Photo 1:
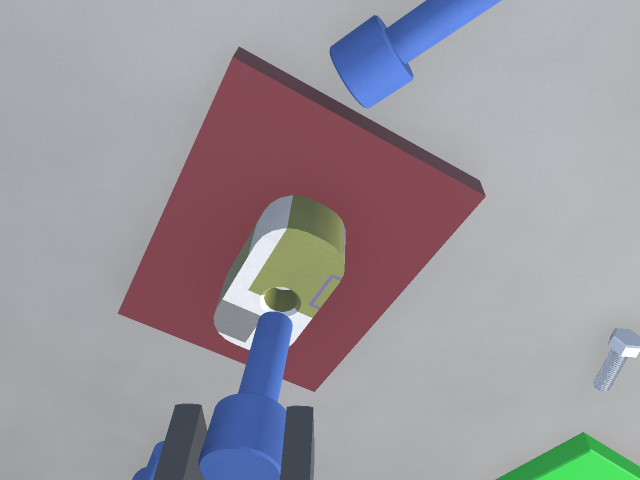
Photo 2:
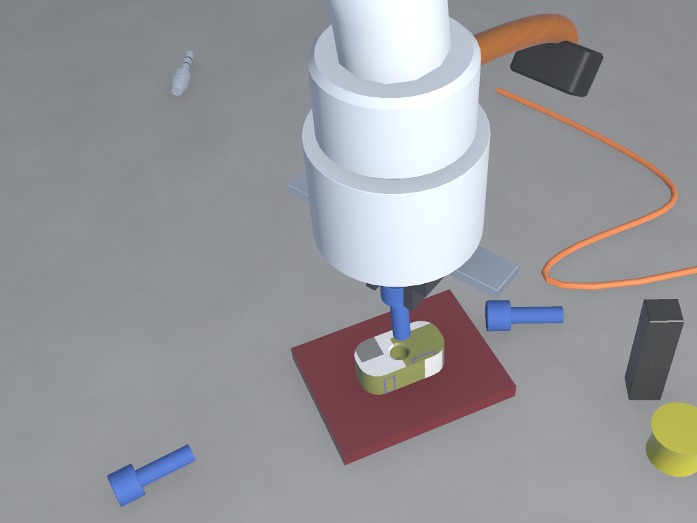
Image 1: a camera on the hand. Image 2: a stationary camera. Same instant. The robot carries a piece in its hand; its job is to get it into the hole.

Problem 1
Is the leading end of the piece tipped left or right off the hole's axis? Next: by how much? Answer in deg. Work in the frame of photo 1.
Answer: 3° right
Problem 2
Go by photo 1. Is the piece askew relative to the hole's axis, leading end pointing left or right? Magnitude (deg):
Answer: 3° right
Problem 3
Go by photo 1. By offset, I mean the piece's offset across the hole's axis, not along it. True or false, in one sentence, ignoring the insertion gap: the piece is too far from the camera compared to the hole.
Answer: False, it is not too far from the camera.
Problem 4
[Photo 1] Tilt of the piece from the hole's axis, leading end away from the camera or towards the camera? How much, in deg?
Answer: 0°
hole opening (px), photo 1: (280, 302)
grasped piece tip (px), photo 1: (275, 324)
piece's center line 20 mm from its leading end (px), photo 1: (261, 382)
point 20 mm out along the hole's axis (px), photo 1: (271, 353)
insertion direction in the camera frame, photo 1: [0.05, -0.58, 0.81]
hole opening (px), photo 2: (398, 351)
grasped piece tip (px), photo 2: (401, 333)
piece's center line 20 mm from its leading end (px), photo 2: (399, 308)
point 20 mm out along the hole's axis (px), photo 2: (397, 328)
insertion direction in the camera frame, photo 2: [0.07, 0.69, 0.72]
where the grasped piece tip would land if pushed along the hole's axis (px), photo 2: (402, 347)
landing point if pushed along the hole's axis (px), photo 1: (280, 294)
